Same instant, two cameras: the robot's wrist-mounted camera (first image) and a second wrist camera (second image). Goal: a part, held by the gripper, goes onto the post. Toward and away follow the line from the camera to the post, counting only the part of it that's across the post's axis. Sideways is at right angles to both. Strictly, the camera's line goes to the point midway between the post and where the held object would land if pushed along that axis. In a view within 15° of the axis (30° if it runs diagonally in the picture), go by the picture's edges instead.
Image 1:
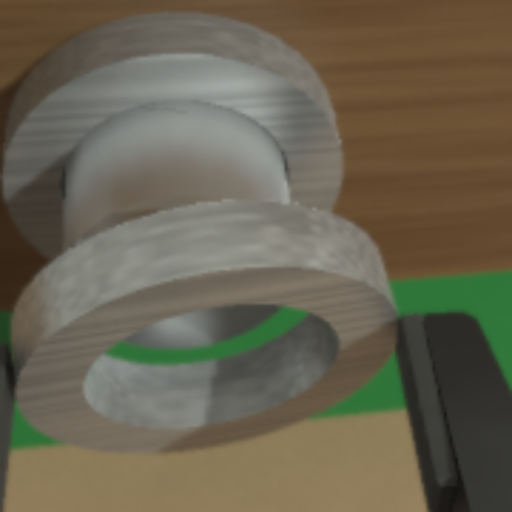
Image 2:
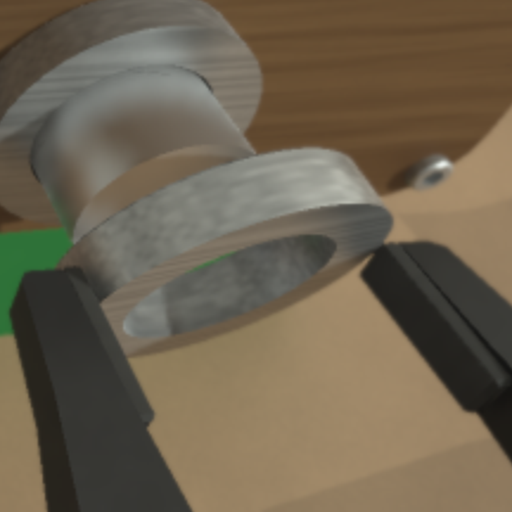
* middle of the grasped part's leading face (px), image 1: (202, 305)
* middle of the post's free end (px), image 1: (182, 277)
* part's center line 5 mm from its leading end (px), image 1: (213, 364)
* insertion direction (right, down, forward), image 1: [-0.15, -0.68, 0.71]
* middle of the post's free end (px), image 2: (168, 212)
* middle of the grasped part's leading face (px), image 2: (195, 235)
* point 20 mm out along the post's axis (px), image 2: (290, 410)
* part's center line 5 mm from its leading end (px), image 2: (224, 284)
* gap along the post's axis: 2.7 mm
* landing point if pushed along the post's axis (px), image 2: (181, 213)
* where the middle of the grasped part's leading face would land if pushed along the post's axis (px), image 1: (200, 278)

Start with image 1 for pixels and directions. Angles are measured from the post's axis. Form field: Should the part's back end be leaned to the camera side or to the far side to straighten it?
The back end should be leaned 9.3° to the camera side.

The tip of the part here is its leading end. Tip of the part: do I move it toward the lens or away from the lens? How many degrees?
Away from the lens, 9.3°

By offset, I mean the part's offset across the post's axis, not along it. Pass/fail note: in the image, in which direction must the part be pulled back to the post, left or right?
Left

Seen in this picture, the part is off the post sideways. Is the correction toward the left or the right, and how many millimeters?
Toward the left, 1.4 mm

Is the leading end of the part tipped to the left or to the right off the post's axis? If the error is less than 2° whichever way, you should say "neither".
left

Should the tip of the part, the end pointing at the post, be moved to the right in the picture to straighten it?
Yes

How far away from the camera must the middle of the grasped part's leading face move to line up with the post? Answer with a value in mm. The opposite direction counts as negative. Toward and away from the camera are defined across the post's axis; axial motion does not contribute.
-0.3
